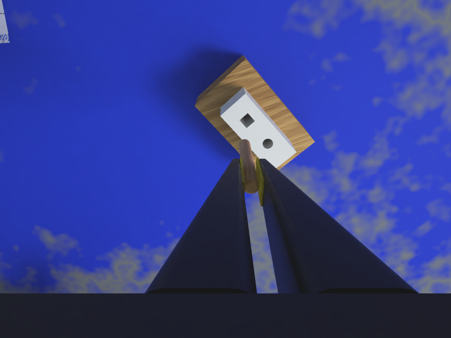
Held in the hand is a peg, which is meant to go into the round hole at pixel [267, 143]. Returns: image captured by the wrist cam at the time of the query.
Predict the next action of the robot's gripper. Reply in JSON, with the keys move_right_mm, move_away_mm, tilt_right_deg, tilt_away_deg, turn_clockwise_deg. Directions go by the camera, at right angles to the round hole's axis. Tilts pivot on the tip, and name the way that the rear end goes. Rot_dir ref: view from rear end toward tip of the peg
{"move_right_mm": 10.7, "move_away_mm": 12.3, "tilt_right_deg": 0, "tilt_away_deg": 0, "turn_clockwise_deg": 0}
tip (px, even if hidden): (244, 144)
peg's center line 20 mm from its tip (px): (247, 161)
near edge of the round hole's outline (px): (266, 138)
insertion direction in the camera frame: [0.00, -0.39, 0.92]
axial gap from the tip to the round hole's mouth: 26.7 mm
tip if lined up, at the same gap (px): (274, 163)
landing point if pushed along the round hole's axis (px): (241, 127)
